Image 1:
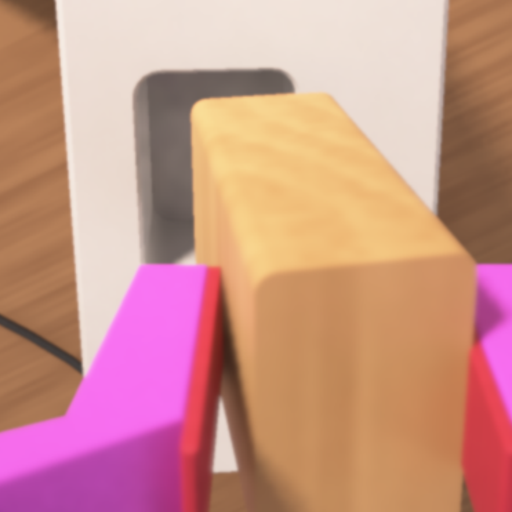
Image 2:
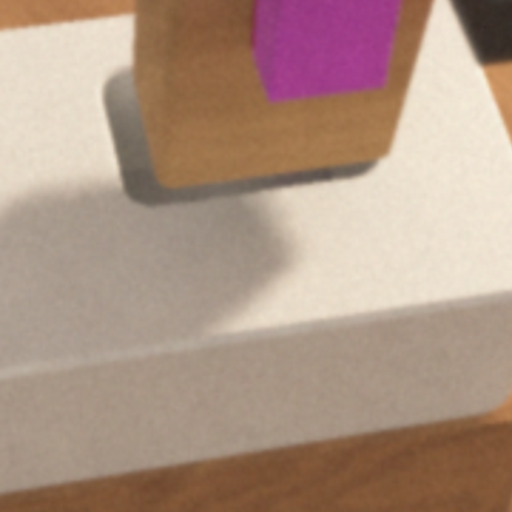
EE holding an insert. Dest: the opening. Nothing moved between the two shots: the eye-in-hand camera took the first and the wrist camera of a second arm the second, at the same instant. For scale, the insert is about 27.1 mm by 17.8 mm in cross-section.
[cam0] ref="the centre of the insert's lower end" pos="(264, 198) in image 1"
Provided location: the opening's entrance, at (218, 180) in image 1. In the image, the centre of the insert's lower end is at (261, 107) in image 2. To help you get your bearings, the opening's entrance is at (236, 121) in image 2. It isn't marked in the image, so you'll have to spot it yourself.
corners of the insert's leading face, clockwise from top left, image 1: (190, 100), (335, 91), (331, 287), (196, 302)
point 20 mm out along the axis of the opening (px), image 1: (220, 250)
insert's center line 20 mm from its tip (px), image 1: (301, 277)
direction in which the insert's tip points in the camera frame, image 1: [-0.20, -0.28, 0.94]
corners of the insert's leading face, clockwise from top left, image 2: (128, 58), (357, 29), (395, 157), (158, 190)
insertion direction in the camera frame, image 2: [-0.06, 0.55, 0.83]
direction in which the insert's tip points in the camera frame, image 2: [-0.09, 0.44, 0.89]
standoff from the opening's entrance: 8.6 mm
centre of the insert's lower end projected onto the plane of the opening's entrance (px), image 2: (256, 156)
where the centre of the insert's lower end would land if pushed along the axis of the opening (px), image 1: (260, 172)

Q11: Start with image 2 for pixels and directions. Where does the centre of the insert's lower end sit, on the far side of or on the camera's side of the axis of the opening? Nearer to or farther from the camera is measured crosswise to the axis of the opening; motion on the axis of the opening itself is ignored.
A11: camera's side

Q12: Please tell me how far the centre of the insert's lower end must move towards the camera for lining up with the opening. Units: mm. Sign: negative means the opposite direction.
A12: -5.1

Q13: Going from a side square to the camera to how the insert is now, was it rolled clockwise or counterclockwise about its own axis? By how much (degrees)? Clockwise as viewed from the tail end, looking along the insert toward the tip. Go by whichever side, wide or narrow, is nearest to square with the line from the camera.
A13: 20.5 degrees counterclockwise

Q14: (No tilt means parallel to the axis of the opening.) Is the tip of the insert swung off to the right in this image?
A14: No.

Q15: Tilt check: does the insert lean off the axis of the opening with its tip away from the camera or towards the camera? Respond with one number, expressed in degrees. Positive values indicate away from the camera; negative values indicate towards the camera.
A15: 6.9

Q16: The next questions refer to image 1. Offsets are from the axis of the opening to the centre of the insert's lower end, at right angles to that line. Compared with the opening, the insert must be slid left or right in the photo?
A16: Left
